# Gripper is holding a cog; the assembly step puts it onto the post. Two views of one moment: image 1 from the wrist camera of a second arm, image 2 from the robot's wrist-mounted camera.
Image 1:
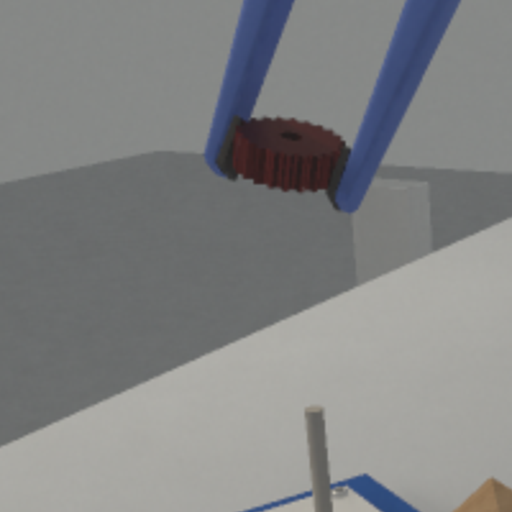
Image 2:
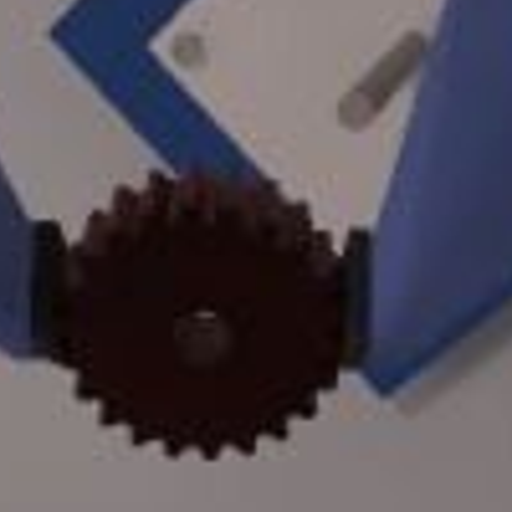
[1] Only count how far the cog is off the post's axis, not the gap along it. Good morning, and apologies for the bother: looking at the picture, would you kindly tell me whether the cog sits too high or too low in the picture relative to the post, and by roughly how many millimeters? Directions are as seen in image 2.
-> Too low, by 2.1 mm

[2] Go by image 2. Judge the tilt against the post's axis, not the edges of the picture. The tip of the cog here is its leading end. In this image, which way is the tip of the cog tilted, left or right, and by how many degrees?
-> Left, 15 degrees

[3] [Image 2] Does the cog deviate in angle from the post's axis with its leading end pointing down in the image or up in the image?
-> Up

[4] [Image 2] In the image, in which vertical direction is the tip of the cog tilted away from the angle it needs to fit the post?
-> Up

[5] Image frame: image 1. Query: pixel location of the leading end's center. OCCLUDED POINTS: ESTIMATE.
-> [287, 171]

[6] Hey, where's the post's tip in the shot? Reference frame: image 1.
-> [313, 409]

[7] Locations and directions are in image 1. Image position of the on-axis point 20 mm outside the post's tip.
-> [307, 347]

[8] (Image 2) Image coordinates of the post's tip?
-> [355, 111]

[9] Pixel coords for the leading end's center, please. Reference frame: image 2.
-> [205, 292]

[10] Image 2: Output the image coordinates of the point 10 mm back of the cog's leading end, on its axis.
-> [200, 338]

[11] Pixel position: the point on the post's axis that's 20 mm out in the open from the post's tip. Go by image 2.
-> [323, 146]

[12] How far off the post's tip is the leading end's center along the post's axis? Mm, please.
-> 73.6 mm

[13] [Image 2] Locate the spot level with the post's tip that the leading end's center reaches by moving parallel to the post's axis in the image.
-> [353, 126]

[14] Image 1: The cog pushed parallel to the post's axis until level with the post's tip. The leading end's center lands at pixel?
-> [311, 411]
